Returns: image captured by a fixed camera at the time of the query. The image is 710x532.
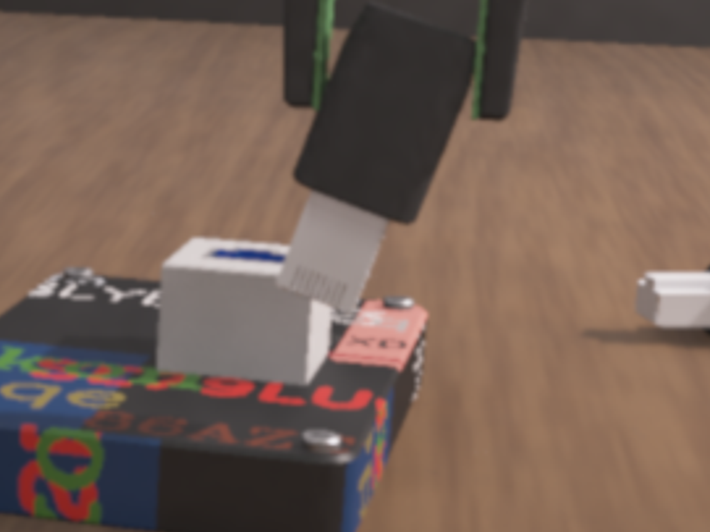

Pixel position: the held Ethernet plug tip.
x=314, y=296
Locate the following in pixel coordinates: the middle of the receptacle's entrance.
x=250, y=256
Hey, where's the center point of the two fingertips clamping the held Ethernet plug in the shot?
x=396, y=110
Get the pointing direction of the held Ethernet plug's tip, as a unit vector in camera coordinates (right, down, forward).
[-0.33, 0.91, 0.25]
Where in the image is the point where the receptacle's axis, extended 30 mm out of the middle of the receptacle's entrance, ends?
x=261, y=69
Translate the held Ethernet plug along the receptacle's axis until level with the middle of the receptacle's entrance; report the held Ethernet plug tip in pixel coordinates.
x=314, y=309
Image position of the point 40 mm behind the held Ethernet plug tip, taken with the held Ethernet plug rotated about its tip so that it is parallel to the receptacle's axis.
x=333, y=15
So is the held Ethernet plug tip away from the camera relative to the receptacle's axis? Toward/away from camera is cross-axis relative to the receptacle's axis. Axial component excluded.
No
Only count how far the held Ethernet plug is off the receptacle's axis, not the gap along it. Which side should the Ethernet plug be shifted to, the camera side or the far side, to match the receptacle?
The far side, 37.0 mm.
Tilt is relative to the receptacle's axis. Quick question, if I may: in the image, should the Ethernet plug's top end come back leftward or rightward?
It should come back 17° leftward.
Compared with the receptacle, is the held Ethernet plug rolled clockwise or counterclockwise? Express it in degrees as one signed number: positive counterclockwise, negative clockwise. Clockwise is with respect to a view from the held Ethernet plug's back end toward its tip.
2
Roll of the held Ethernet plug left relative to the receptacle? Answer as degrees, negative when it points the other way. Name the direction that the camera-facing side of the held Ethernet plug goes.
-2
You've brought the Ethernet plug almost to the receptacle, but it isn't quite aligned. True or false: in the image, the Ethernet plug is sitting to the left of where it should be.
False
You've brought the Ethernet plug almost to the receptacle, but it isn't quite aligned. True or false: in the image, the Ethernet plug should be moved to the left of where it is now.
True
